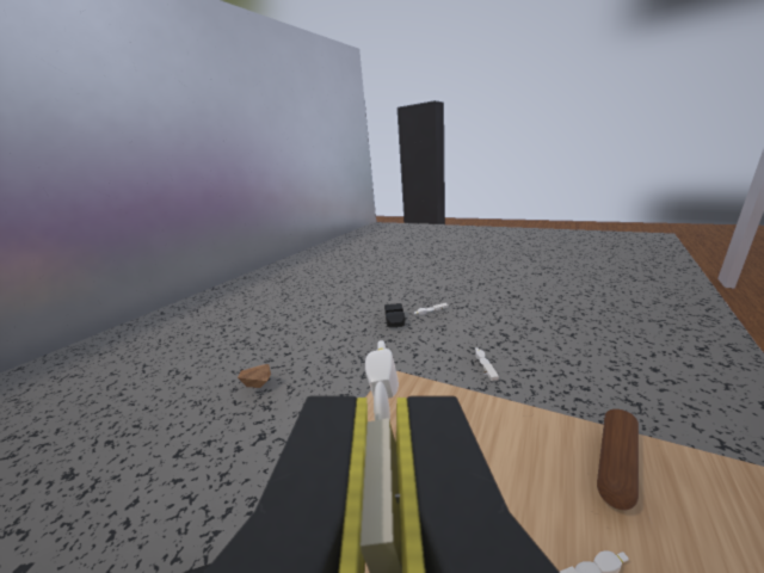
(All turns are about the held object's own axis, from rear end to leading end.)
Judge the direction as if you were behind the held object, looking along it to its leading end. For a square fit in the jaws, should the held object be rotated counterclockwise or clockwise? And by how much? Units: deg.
12° clockwise
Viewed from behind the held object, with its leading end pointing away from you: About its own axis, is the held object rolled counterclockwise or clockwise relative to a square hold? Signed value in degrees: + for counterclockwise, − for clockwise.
12
